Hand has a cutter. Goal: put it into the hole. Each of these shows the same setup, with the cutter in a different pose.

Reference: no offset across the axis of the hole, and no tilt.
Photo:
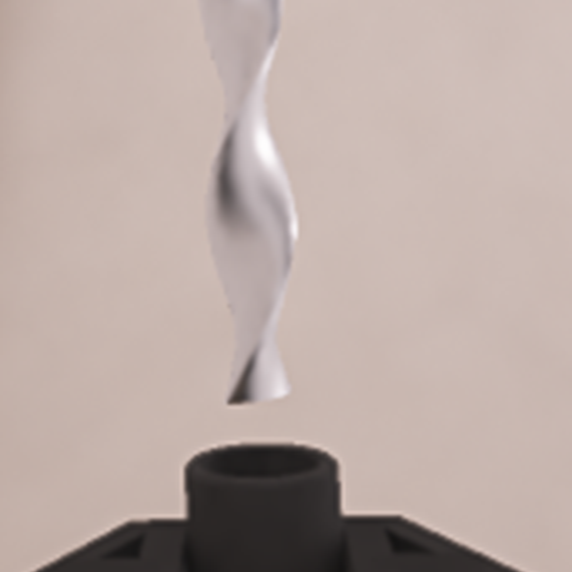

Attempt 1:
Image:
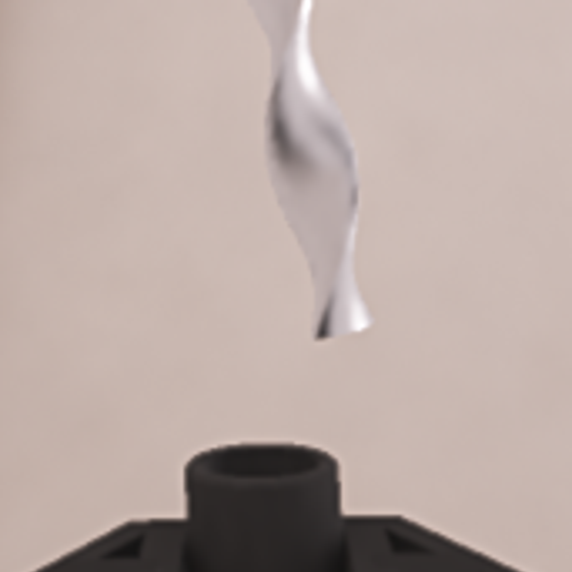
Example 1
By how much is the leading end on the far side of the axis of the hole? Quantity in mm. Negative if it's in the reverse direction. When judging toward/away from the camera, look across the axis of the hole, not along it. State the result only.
-1.2
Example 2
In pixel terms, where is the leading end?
(342, 329)

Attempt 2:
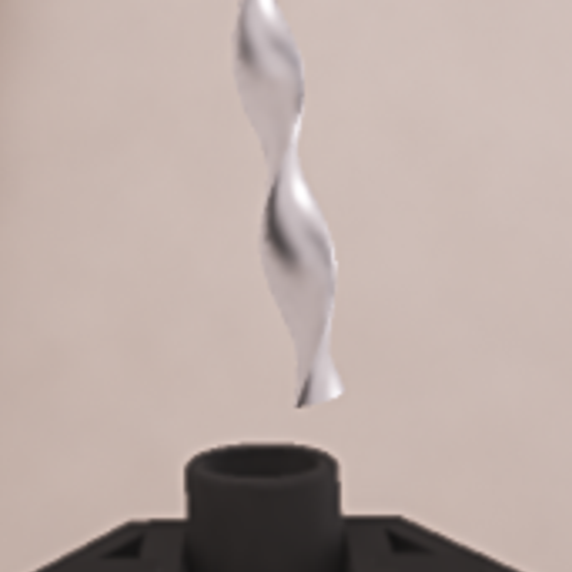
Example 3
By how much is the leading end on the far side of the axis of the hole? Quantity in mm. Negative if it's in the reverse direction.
23.3
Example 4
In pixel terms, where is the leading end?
(319, 397)

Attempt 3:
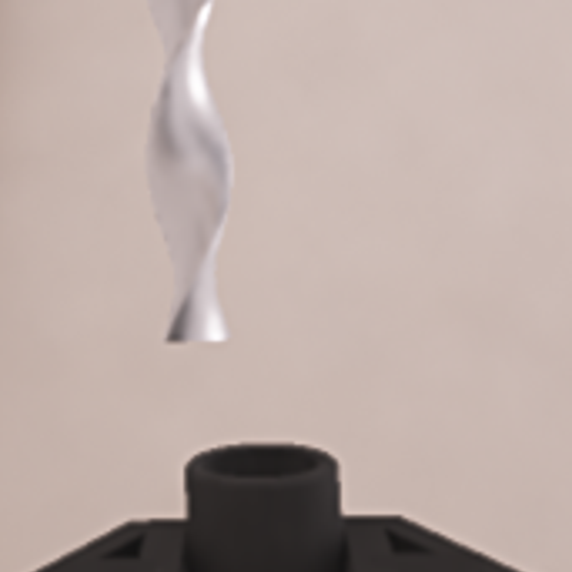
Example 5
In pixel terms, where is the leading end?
(197, 340)

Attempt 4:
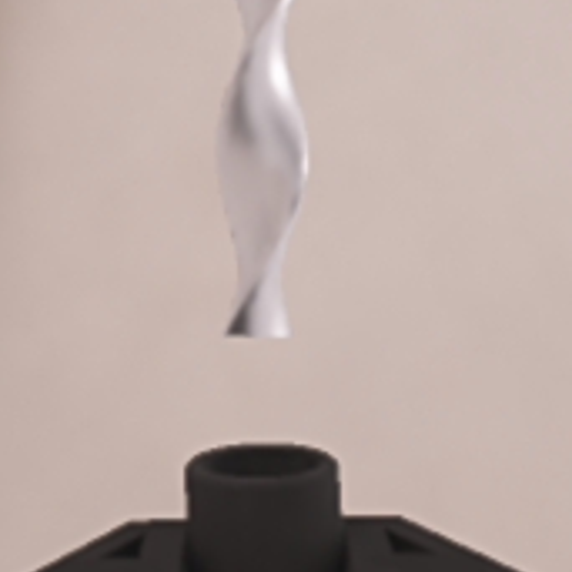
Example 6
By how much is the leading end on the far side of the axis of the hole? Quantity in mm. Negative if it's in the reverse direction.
-6.0
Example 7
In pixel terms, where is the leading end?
(257, 334)

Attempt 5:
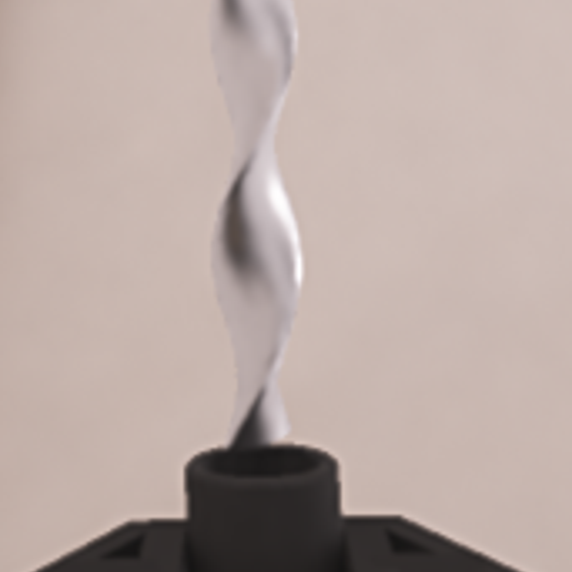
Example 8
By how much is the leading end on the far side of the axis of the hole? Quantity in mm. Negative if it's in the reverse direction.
1.6
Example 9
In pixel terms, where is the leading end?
(258, 436)

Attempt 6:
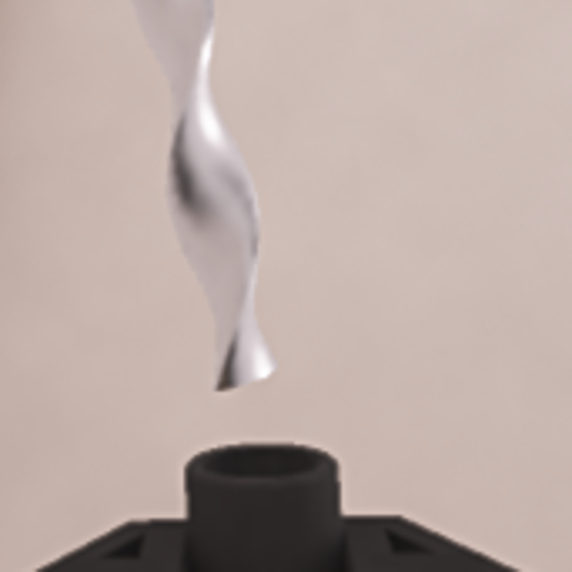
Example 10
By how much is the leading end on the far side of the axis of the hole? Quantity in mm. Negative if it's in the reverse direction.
1.2
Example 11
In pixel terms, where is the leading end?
(245, 377)
